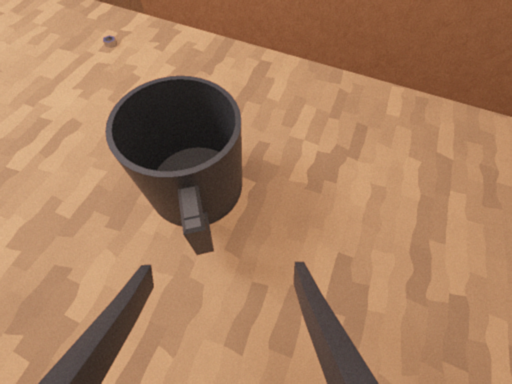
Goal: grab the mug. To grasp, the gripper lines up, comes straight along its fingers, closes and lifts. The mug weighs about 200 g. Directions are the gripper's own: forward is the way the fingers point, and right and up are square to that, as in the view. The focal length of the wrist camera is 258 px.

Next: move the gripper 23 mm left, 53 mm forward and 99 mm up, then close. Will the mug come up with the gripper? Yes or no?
No
